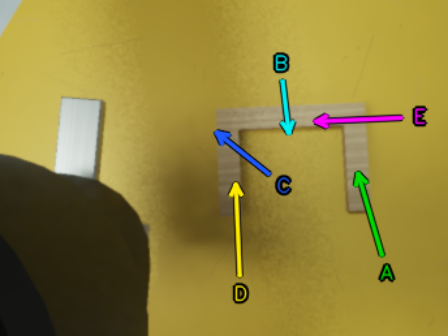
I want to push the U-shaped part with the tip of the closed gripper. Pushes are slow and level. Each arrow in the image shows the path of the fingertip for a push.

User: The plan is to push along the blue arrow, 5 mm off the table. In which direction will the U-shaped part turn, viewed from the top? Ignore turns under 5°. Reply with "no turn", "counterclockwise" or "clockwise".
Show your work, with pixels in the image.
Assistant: The push goes from [268, 173] to [217, 132].
In the image, it goes mostly left.
The center of mass is at [291, 145].
The push's line passes below the center of mass.
Pushing left, below the center of mass, turns it clockwise.
Answer: clockwise
